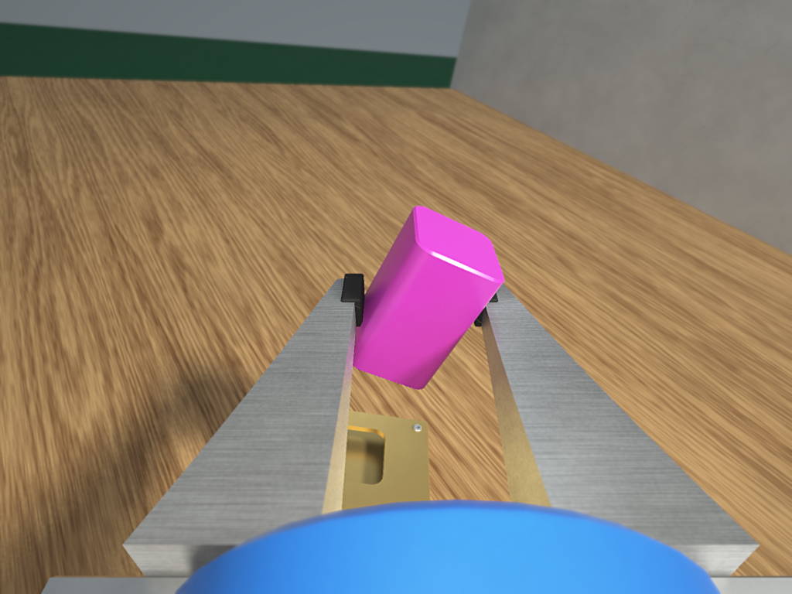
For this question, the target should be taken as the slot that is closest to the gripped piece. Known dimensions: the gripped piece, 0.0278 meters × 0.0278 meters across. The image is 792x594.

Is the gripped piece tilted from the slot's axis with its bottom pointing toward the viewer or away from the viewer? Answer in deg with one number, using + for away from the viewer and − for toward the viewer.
-3
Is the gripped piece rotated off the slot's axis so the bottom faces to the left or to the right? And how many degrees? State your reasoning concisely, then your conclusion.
Bottom at (387,351)
30 mm back along its center line: (430,284)
If it were straight, that would be at (404,278)
The difference has a component of 26.7 px to the right
At about 3.33 px/mm, that's 26.7 / 3.33 = 8.0 mm
Its back end leans asin(8.0 / 30) = 15° that way, so its bottom points to the left
Answer: Left, 15°
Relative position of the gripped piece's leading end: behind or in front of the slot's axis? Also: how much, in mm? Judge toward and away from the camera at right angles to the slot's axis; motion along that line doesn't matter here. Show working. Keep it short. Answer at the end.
Bottom at (387,351), slot at (352,452)
Gap along the axis ≈ 74.4 mm
Pushed straight in, it lands at (357,477)
Its miss has a component of 23.4 px toward the viewer
Scale that way ≈ 2.01 px/mm
Offset = 23.4 / 2.01 = 11.6 mm
Answer: In front, 11.6 mm
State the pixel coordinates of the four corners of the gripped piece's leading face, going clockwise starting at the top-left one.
(353,313), (420,338), (424,392), (347,366)
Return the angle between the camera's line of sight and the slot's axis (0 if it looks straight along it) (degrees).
36°
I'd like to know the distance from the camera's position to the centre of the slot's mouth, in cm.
22.5 cm
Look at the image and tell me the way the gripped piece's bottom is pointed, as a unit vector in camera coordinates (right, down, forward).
[-0.44, 0.73, 0.51]
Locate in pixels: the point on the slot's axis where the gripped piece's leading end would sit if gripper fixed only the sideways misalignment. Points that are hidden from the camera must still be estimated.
(380,326)
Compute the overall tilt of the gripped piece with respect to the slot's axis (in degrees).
16°
